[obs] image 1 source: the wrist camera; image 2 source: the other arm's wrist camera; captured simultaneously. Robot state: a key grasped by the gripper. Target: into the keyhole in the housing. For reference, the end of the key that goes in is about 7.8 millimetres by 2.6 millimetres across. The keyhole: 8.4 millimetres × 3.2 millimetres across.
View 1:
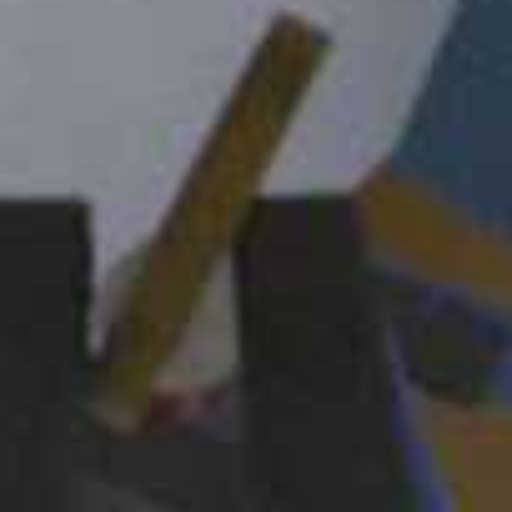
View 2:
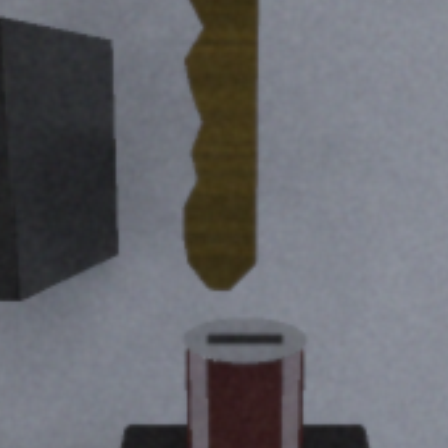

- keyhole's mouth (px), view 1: [175, 312]
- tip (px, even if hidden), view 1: [165, 329]
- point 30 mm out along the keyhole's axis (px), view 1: [176, 235]
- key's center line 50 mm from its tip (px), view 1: [215, 197]
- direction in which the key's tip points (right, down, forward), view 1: [-0.05, 0.26, 0.97]
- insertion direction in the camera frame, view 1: [0.01, 0.28, 0.96]
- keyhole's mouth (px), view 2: [245, 339]
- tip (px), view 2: [220, 285]
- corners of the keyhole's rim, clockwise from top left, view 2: [207, 334], [282, 334], [283, 344], [206, 344]
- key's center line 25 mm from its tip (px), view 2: [218, 47]
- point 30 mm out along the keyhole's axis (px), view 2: [245, 59]
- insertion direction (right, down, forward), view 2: [0.00, 0.92, 0.39]
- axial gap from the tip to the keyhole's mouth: 6.4 mm
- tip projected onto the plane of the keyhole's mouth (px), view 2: [221, 340]
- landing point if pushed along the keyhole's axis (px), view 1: [165, 341]
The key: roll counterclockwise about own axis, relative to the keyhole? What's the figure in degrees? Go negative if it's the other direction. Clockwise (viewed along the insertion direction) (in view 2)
-3
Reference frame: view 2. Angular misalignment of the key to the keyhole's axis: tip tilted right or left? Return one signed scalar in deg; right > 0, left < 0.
0
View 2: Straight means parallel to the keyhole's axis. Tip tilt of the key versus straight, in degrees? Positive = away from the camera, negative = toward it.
+4°
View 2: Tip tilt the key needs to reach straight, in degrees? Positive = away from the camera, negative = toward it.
-4°
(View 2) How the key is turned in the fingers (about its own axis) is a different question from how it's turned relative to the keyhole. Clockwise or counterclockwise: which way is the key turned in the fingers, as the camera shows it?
clockwise
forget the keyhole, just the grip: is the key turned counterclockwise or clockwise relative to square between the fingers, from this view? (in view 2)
clockwise
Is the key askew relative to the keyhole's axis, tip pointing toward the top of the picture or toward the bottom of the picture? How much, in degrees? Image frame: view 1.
up, 1°
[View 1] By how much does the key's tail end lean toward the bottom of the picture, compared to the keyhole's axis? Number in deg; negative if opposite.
1
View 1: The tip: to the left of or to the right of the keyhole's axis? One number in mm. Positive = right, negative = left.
-0.8
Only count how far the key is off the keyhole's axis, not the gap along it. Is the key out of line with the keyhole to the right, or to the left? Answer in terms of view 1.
left
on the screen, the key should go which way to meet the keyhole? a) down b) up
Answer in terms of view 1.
b
